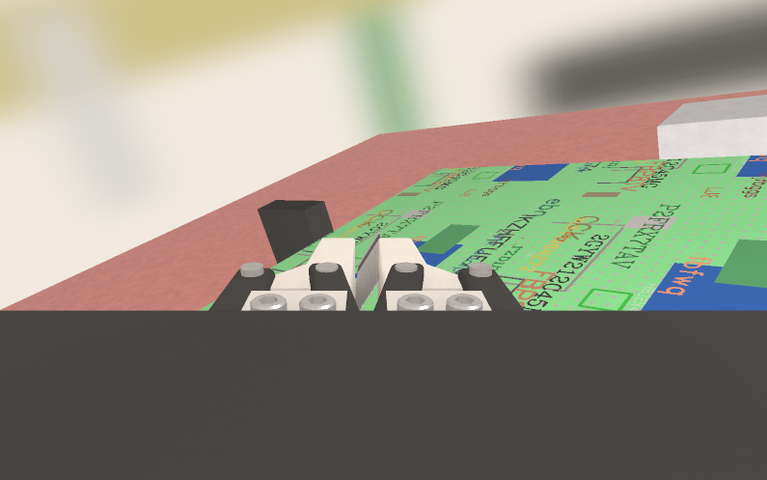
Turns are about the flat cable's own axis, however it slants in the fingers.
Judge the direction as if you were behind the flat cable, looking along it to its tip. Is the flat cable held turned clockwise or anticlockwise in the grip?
Clockwise
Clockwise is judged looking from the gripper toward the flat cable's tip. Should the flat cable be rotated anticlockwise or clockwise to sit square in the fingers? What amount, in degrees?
Anticlockwise, 31.2°
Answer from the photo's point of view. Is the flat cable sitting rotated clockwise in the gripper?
Yes
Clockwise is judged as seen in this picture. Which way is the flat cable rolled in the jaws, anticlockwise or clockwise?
Clockwise
